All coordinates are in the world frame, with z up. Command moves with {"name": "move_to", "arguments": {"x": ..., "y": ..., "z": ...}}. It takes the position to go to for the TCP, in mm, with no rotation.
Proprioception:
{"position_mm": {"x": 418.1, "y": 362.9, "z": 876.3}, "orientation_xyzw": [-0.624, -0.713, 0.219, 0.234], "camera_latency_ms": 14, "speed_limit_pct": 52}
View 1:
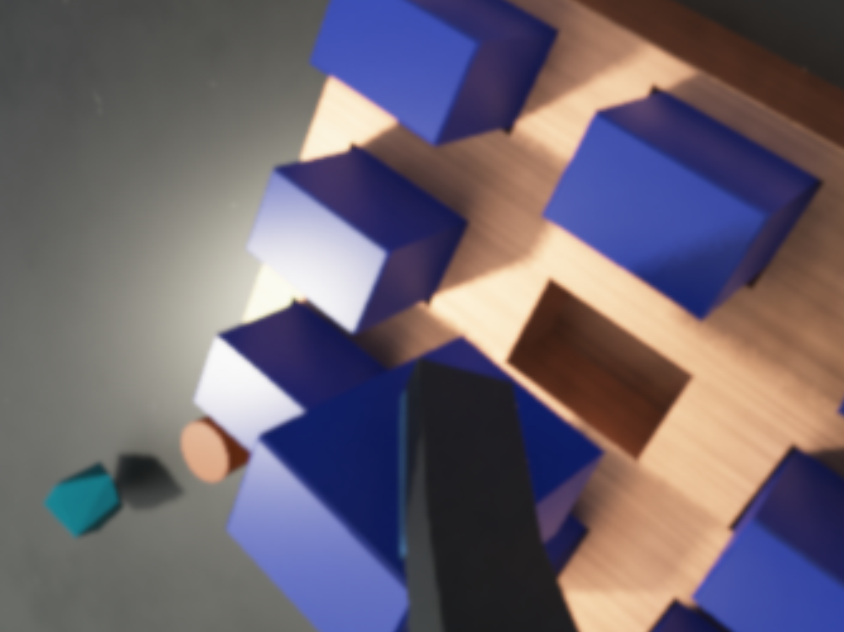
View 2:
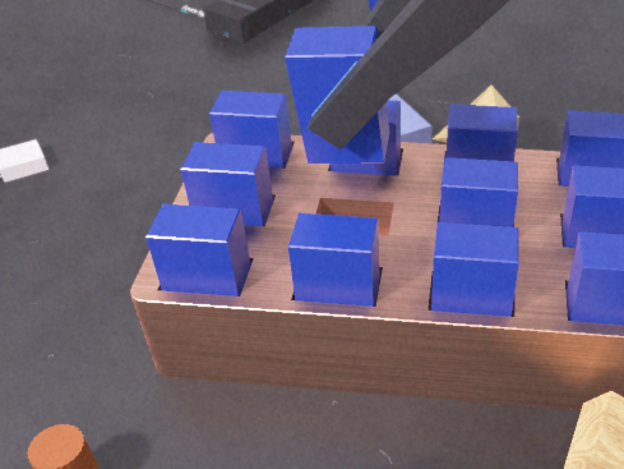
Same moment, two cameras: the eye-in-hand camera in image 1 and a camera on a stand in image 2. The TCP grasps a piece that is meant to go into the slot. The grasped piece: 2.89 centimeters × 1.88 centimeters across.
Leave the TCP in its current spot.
{"name": "move_to", "arguments": {"x": 418.1, "y": 362.9, "z": 876.3}}

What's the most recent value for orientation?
[-0.624, -0.713, 0.219, 0.234]
